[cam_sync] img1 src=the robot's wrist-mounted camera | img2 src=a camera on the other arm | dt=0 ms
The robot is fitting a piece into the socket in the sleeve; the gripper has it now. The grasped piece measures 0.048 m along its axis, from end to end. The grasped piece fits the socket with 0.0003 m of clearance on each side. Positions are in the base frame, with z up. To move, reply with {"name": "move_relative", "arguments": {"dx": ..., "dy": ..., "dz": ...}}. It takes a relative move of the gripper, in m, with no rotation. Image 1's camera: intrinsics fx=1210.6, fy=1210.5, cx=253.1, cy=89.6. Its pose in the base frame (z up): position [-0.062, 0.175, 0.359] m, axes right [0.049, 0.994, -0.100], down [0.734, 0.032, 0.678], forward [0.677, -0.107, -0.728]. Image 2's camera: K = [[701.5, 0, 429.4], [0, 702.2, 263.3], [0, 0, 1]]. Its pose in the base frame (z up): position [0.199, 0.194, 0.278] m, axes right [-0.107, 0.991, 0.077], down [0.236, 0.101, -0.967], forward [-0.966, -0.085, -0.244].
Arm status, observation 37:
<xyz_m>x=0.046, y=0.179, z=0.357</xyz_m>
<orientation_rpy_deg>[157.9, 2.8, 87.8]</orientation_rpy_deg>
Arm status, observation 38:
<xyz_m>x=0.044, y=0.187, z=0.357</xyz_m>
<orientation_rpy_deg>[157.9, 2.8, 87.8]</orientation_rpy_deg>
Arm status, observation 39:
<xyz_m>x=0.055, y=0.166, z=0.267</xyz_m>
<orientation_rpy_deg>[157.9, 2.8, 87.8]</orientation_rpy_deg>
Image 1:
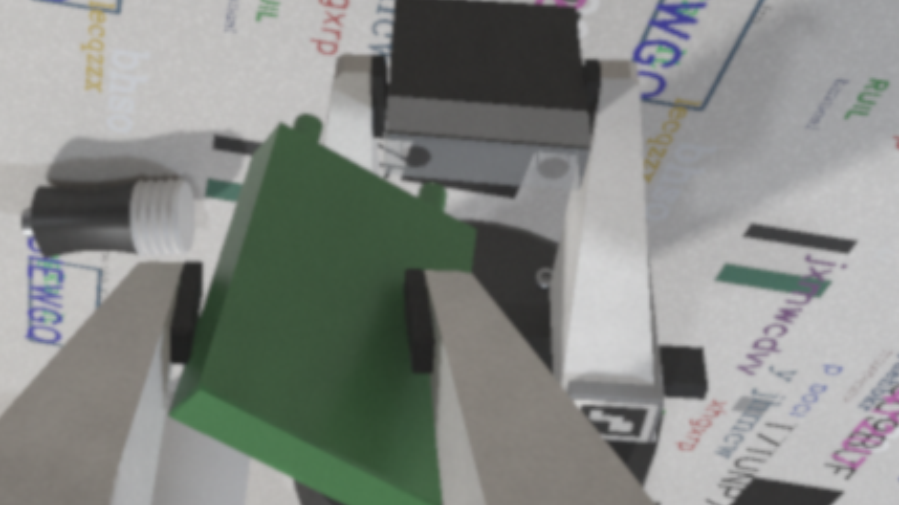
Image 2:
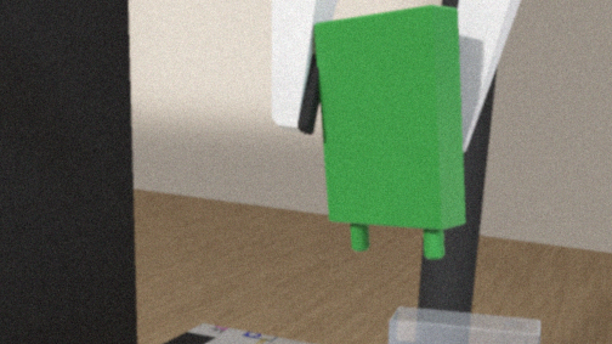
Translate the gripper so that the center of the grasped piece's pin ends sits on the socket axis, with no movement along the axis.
{"name": "move_relative", "arguments": {"dx": 0.010, "dy": 0.016, "dz": 0.000}}
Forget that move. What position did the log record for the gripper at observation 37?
x=0.046, y=0.179, z=0.357
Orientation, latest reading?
[157.9, 2.8, 87.8]
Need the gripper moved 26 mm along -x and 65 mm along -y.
{"name": "move_relative", "arguments": {"dx": -0.026, "dy": -0.065, "dz": 0.000}}
